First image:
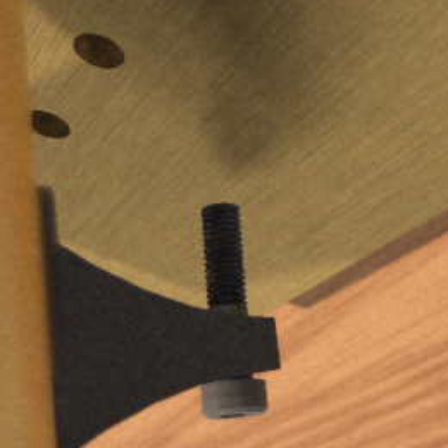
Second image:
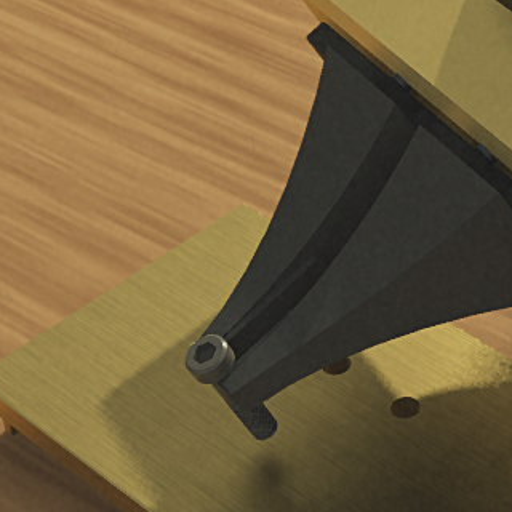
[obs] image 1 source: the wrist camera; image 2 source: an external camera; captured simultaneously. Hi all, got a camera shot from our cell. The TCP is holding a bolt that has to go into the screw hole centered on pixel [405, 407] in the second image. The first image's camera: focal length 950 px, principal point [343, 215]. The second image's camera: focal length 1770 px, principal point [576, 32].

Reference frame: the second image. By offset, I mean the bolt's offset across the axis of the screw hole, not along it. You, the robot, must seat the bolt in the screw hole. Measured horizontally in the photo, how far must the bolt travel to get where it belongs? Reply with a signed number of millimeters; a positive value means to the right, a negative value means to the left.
+30.5 mm
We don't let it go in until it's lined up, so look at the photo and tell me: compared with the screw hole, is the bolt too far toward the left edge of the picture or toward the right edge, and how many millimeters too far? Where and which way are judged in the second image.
Toward the left edge, 30.5 mm
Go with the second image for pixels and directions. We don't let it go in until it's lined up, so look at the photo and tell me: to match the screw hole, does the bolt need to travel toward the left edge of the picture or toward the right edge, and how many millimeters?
Toward the right edge, 30.5 mm
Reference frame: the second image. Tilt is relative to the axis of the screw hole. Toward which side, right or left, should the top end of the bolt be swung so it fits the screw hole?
right
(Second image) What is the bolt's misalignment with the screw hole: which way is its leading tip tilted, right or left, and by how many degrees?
Right, 18 degrees
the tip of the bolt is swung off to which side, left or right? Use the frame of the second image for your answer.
right
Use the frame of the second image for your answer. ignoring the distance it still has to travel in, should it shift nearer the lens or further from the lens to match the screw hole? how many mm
further from the lens, 4.5 mm
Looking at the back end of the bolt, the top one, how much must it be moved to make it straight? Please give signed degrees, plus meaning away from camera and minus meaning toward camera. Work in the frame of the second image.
+10°
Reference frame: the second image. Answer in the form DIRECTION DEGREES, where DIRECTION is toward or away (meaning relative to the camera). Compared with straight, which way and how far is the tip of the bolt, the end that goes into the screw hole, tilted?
away 10
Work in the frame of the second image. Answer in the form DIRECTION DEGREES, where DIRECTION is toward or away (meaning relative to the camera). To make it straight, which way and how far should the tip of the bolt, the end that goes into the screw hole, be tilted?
toward 10
